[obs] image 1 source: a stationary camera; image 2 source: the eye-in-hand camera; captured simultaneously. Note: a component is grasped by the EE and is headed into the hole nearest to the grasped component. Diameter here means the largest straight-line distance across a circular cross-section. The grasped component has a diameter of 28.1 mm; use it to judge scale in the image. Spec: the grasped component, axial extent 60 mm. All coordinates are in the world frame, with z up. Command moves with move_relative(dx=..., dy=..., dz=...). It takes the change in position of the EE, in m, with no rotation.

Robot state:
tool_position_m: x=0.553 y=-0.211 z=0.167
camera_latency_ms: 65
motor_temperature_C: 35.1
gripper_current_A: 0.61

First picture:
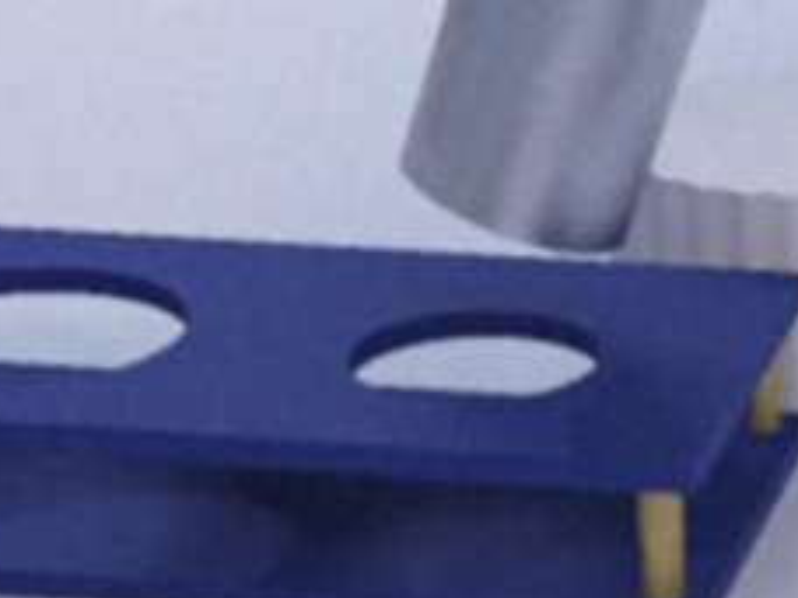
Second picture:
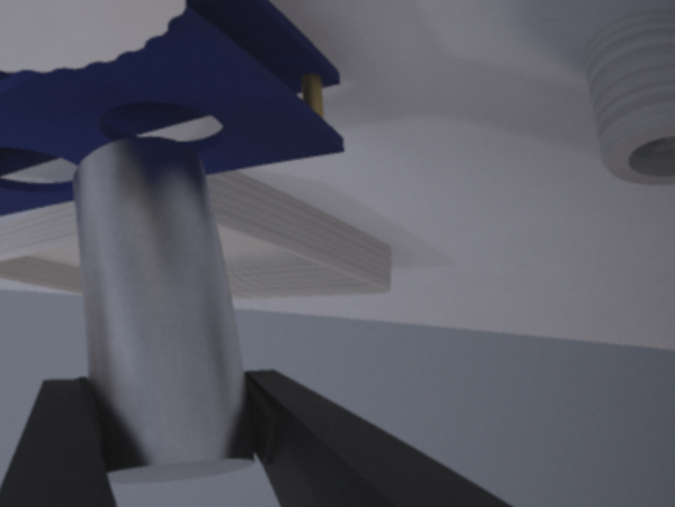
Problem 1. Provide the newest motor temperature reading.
35.1 C

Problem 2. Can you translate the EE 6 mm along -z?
move_relative(dx=0.000, dy=0.000, dz=-0.006)
